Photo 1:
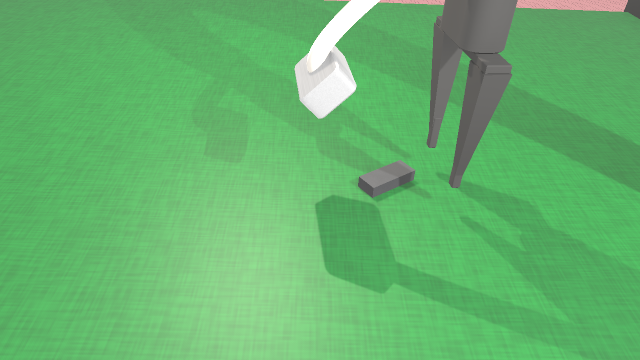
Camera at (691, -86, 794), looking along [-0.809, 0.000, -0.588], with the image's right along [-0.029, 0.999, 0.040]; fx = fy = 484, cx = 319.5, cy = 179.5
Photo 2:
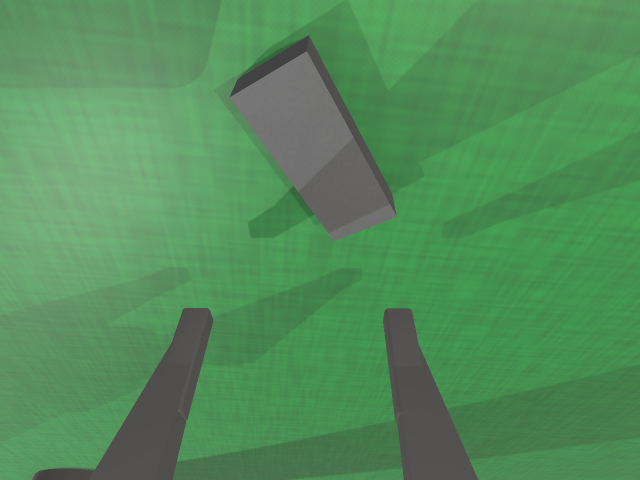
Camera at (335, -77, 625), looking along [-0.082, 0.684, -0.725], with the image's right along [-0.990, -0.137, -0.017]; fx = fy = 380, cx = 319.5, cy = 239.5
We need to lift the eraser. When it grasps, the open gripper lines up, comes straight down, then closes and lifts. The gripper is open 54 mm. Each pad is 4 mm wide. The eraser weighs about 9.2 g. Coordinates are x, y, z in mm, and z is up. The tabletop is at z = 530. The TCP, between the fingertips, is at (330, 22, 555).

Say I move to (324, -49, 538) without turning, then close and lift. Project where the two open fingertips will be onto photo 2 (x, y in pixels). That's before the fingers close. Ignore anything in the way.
(236, 66) and (482, 64)

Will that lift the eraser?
No

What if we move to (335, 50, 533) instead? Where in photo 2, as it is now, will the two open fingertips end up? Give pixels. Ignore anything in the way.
(214, 308) and (347, 308)
